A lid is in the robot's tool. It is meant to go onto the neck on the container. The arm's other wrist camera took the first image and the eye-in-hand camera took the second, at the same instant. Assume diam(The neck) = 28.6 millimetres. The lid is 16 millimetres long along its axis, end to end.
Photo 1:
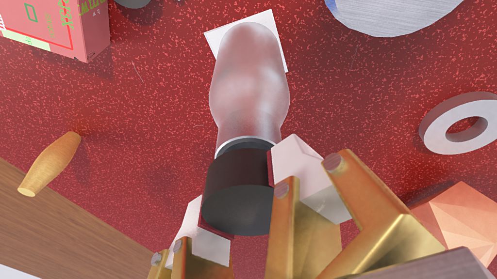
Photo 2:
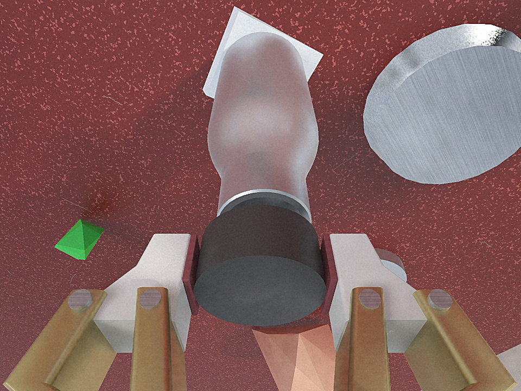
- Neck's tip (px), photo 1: (249, 162)
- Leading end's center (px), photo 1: (249, 177)
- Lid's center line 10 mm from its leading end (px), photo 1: (249, 198)
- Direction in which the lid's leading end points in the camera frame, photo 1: [0.00, -0.68, 0.73]
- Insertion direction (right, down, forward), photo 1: [0.00, -0.68, 0.73]
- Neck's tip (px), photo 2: (263, 225)
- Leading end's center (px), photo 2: (260, 245)
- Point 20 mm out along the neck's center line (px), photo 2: (264, 284)
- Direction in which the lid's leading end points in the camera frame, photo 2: [0.00, -0.68, 0.73]
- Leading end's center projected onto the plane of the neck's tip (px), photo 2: (260, 228)
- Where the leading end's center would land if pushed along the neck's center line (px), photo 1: (249, 165)
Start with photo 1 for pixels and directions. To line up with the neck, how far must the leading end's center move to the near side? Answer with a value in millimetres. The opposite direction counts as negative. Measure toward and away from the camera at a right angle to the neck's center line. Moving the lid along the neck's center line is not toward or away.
1.6
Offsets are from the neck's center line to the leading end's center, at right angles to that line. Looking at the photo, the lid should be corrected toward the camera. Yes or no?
Yes
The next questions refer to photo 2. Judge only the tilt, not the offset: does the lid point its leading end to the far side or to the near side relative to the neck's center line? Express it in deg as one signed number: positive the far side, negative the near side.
0.0
